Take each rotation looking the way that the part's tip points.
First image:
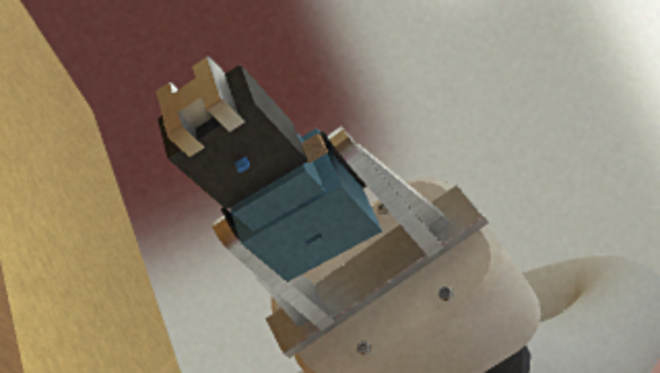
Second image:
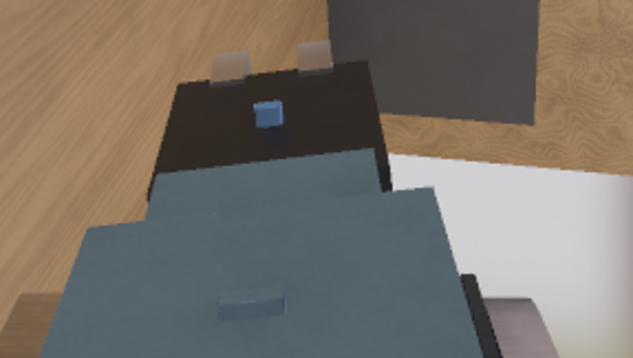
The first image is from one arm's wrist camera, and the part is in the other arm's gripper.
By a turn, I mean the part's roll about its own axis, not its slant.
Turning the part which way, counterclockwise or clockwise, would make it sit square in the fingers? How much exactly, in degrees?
clockwise, 9°
